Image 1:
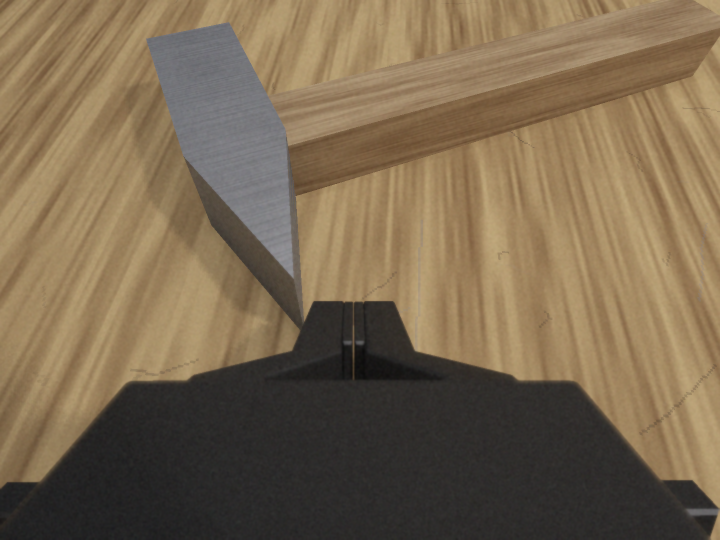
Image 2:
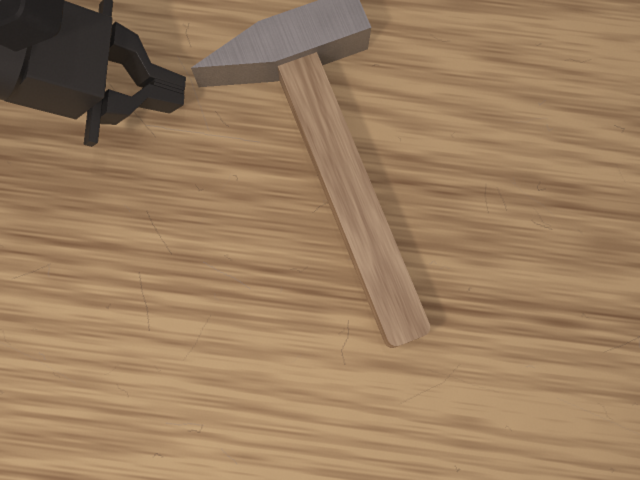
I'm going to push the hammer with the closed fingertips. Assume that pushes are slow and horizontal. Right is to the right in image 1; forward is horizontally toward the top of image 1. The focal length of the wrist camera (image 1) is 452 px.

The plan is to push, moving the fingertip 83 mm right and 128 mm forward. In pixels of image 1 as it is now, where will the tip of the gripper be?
(557, 57)

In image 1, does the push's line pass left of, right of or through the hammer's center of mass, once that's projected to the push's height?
Right of it

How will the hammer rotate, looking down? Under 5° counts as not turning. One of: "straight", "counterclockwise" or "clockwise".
counterclockwise

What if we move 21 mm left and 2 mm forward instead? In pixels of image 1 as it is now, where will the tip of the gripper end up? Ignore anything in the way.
(269, 333)

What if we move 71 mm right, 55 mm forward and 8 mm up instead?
(585, 166)

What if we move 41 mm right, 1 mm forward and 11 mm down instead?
(501, 354)

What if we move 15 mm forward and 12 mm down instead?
(353, 311)
